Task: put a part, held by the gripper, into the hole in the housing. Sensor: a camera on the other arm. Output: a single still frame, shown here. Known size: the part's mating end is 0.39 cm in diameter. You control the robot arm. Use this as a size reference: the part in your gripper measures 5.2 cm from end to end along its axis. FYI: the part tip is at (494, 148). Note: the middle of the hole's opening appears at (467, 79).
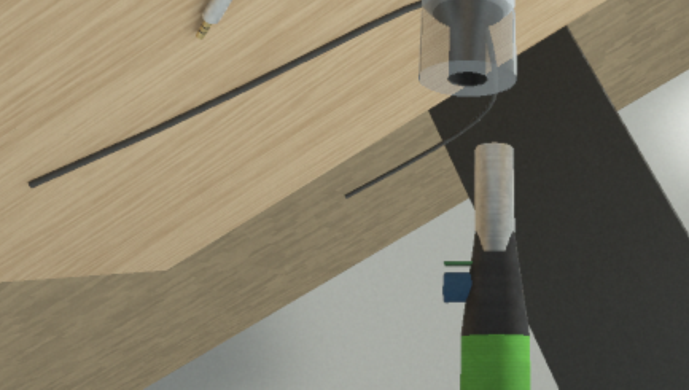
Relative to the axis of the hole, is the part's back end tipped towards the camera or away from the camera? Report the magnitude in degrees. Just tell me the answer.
0 degrees
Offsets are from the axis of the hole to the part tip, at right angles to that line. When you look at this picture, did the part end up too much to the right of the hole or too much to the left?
right
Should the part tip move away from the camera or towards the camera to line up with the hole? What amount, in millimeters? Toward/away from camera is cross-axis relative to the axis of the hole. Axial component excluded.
Away, 6.5 mm
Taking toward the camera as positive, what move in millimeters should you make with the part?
-6.5 mm
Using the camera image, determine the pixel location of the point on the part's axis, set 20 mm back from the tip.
(495, 361)
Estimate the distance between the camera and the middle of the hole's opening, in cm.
8.9 cm
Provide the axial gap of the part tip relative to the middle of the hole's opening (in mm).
10.2 mm
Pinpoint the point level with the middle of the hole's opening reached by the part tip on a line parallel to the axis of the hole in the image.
(493, 57)
